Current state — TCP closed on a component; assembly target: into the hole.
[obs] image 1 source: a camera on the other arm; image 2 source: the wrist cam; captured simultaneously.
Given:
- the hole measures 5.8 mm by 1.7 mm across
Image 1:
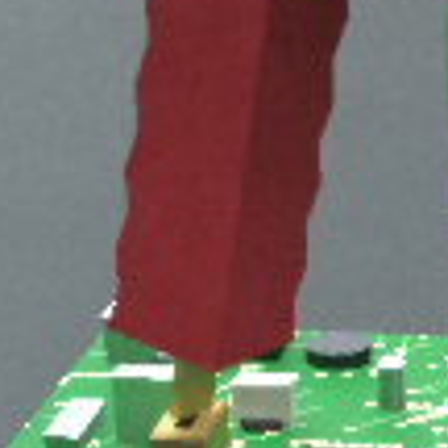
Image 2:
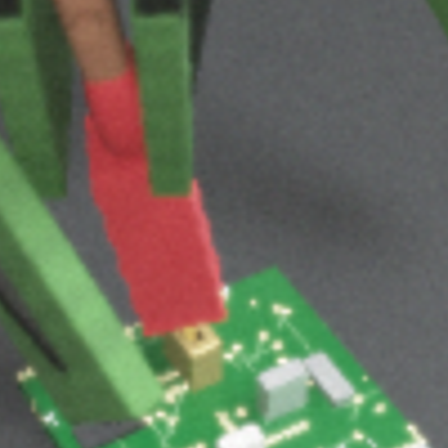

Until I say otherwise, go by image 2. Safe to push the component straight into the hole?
No. Tilt the component's top 9 degrees to the right and 5 degrees away from the viewer, pivoting on its leading end. Roll it 23 degrees anticlockwise, as seen from its top. Then slide it straight in.
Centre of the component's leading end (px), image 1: (190, 411)
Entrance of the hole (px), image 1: (189, 416)
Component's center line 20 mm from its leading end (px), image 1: (218, 210)
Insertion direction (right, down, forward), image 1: [0.06, 0.92, 0.40]
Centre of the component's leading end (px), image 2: (190, 326)
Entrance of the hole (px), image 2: (191, 328)
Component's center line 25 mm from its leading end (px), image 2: (157, 221)
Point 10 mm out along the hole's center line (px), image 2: (189, 282)
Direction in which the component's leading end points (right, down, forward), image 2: [0.17, 0.57, 0.80]
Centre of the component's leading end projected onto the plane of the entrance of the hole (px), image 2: (190, 328)
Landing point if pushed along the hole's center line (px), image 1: (190, 416)
